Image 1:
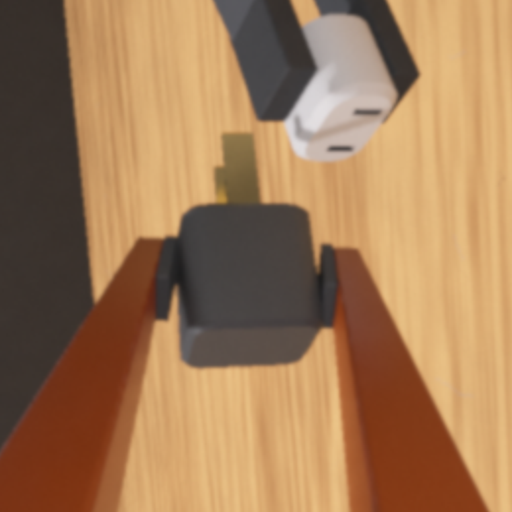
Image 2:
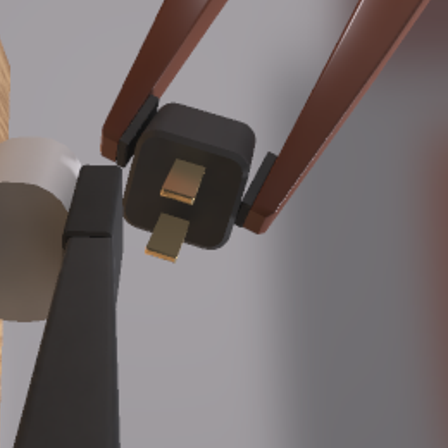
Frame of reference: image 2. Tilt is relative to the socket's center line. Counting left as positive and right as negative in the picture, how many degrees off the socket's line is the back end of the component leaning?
-9.8°

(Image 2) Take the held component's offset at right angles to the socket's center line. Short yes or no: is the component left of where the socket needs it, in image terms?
No

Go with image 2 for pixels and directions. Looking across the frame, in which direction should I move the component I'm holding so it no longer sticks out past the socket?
To the left.

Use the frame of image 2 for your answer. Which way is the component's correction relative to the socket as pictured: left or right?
Left

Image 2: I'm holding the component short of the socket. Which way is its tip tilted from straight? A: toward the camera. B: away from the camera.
A

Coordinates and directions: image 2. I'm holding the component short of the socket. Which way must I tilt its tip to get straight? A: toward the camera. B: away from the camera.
B

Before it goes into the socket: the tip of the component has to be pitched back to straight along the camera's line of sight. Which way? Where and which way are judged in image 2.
Away from the lens

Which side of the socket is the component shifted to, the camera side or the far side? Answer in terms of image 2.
The far side, 0.8 mm.

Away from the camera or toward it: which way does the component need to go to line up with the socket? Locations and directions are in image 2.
toward
